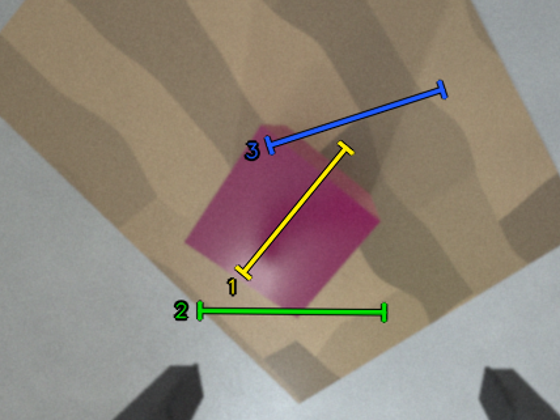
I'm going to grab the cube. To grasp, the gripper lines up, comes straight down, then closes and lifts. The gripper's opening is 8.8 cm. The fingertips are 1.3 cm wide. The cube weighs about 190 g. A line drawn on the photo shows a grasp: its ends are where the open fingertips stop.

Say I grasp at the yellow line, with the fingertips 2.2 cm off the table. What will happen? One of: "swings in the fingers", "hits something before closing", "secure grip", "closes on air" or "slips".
secure grip
